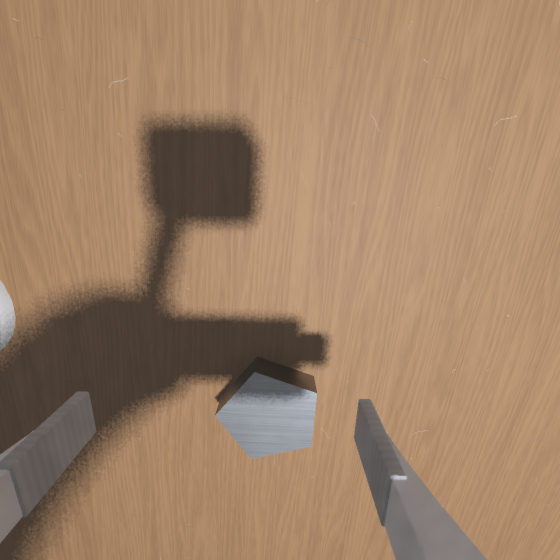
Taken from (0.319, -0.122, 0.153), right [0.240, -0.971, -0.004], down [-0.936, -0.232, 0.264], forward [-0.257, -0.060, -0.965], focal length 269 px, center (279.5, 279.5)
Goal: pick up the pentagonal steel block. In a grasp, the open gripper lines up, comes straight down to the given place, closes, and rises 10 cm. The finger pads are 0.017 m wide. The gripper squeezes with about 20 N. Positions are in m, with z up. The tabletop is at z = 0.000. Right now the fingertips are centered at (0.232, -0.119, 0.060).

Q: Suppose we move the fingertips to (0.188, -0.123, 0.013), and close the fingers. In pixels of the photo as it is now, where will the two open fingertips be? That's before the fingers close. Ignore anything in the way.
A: (145, 415) and (319, 419)

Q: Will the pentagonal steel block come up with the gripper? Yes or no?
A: Yes
